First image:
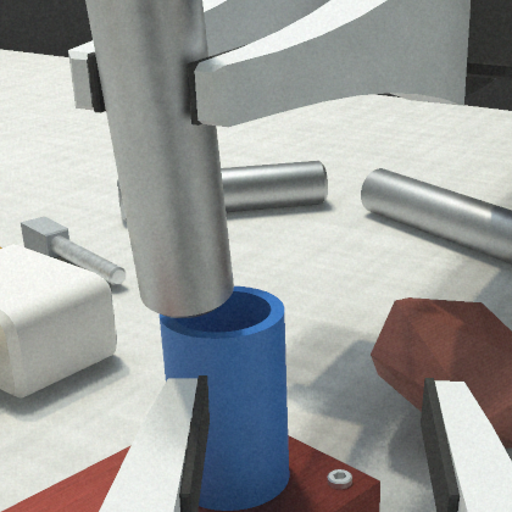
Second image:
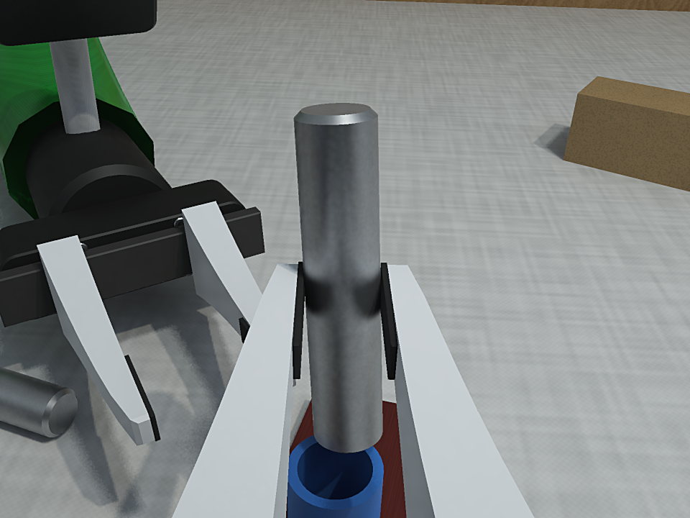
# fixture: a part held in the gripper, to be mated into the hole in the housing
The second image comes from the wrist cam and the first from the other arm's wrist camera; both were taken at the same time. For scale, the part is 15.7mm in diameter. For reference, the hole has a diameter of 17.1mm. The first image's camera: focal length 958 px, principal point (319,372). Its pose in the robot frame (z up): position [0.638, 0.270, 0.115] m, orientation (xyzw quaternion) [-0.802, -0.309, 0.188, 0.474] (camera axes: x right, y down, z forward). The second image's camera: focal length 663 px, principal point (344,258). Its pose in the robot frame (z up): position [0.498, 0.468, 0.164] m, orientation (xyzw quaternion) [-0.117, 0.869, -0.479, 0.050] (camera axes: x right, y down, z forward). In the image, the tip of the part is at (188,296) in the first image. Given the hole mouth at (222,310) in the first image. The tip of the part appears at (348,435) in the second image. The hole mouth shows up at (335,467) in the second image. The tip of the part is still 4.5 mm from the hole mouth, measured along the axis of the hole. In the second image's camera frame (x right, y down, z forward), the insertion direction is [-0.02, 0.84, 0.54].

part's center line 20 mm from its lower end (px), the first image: (172,189)
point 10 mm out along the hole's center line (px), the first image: (218,257)
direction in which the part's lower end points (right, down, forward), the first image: [0.04, 0.78, 0.63]
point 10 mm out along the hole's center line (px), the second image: (335,436)
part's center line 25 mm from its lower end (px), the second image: (344,339)
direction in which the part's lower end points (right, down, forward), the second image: [0.03, 0.92, 0.39]
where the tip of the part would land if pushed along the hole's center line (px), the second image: (347,448)
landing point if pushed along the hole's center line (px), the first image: (190,319)
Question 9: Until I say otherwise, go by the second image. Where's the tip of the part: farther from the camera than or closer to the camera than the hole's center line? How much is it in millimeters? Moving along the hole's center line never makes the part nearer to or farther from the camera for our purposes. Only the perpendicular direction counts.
5.7 mm farther
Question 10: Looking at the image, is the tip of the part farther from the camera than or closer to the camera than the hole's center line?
farther
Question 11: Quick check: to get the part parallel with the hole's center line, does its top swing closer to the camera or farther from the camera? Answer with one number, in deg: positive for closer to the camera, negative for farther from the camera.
10
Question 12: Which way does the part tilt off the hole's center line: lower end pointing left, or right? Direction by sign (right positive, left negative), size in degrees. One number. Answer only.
4
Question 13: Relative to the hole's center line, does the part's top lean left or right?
left
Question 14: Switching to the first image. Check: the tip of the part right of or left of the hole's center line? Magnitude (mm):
5.6 mm left
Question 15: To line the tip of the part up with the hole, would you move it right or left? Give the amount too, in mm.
5.6 mm right
